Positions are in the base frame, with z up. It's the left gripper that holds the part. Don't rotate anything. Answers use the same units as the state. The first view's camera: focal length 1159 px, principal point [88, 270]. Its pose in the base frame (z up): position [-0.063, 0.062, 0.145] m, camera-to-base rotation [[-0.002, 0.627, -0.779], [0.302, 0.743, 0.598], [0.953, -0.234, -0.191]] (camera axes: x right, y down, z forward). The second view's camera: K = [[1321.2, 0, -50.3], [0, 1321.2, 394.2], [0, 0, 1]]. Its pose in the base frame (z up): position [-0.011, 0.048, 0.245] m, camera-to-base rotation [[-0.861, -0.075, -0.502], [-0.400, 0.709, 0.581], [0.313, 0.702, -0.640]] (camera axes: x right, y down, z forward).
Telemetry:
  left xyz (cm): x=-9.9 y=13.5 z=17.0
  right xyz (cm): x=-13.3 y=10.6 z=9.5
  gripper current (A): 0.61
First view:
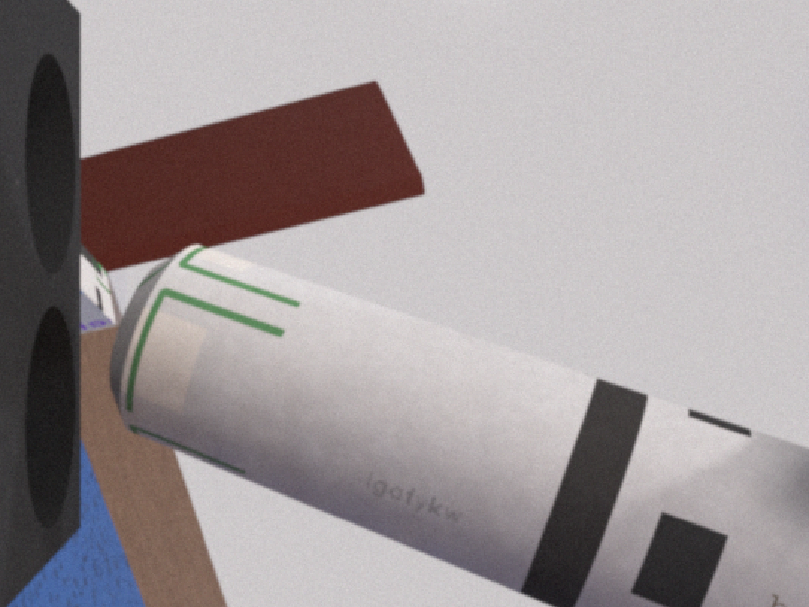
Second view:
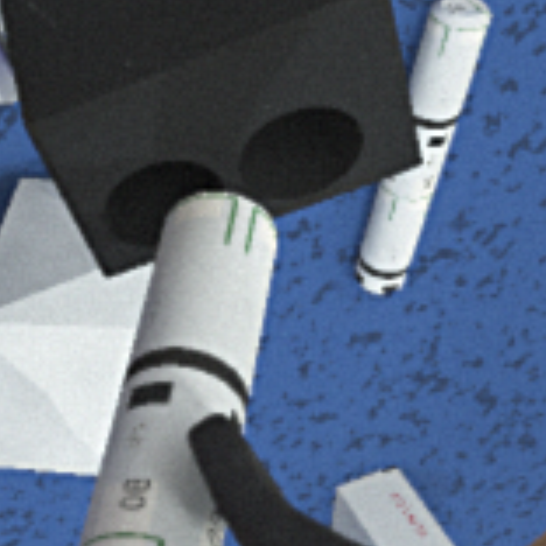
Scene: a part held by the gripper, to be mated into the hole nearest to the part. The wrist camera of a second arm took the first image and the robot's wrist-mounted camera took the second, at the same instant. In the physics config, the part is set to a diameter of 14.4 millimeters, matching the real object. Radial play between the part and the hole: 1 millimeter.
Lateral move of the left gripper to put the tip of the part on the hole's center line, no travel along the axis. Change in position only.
x=0.4 y=0.5 z=-0.1
